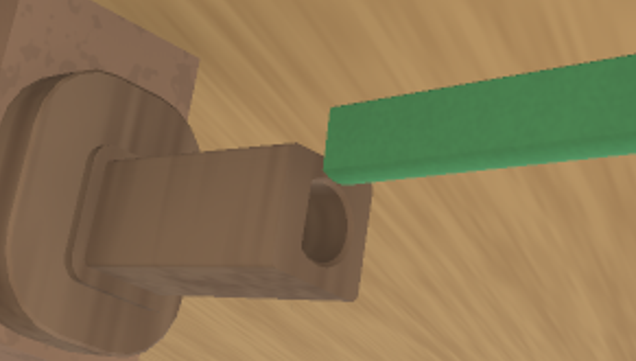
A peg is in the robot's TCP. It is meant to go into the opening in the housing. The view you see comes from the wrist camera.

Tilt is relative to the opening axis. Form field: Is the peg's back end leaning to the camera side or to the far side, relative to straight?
The back end leans 2° to the camera side.

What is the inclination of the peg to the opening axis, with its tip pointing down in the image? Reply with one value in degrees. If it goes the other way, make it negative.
2

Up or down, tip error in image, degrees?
Down 2°
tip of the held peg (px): (339, 145)
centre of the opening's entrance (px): (324, 222)
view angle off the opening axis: 49°
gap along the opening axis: 3.8 mm
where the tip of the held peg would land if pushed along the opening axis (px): (312, 148)
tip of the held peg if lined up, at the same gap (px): (352, 221)
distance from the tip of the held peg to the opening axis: 8.0 mm
